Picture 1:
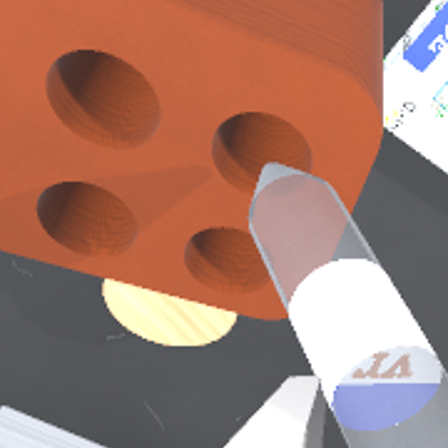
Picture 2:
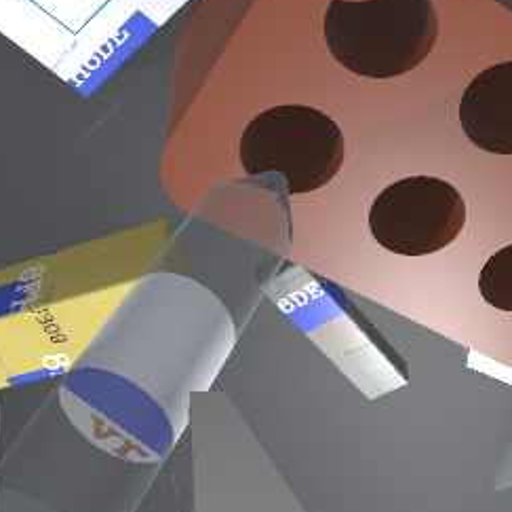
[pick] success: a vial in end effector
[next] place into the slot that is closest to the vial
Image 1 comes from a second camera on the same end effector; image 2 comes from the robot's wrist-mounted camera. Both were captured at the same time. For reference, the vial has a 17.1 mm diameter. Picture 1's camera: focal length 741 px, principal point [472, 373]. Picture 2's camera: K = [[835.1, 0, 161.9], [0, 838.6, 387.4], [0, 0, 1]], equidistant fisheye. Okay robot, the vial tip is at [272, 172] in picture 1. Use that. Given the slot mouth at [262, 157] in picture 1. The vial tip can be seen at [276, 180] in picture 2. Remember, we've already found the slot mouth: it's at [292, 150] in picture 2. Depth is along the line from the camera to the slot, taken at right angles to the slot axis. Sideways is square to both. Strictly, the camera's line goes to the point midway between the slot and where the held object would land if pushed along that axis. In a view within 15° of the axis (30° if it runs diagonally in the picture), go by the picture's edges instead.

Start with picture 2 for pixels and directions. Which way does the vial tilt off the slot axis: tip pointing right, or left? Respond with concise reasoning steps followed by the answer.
Tip at [276, 180]
50 mm back along its center line: [153, 360]
If it were straight, that would be at [284, 387]
The difference has a component of 129.9 px left
At about 7.21 px/mm, that's 129.9 / 7.21 = 18.0 mm
Its tail end leans asin(18.0 / 50) = 21° that way, so its tip points right
So: right

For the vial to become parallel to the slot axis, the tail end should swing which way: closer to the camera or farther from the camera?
farther

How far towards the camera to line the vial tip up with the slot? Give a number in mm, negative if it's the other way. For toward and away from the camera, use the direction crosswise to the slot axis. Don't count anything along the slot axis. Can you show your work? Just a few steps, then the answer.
Picture 2: tip at [276, 180], slot at [292, 150]
Picture 1: tip at [272, 172], slot at [262, 157]
Let g be the gap along the axis, d the offset away from picture 2's camera, and s the offset to the right in picture 2
s ≈ -3.3 mm
In picture 2 it looks 5.2 mm out along the axis: 0.53 g + 0.85 d + 0.02 s = 5.2
In picture 1 it looks 2.3 mm out along the axis: 0.55 g - 0.73 d + 0.41 s = 2.3
Solving: g = 8.1 mm, d = 1.1 mm
So: 1.1
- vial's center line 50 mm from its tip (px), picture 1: [361, 338]
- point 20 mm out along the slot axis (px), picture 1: [250, 216]
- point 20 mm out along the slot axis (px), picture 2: [297, 213]
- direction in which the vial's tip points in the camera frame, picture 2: [0.44, -0.67, 0.60]
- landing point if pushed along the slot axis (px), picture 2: [274, 156]
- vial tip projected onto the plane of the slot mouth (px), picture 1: [276, 149]

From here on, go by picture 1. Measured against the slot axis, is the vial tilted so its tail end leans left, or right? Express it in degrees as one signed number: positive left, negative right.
-20

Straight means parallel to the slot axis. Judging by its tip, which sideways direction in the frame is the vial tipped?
Left
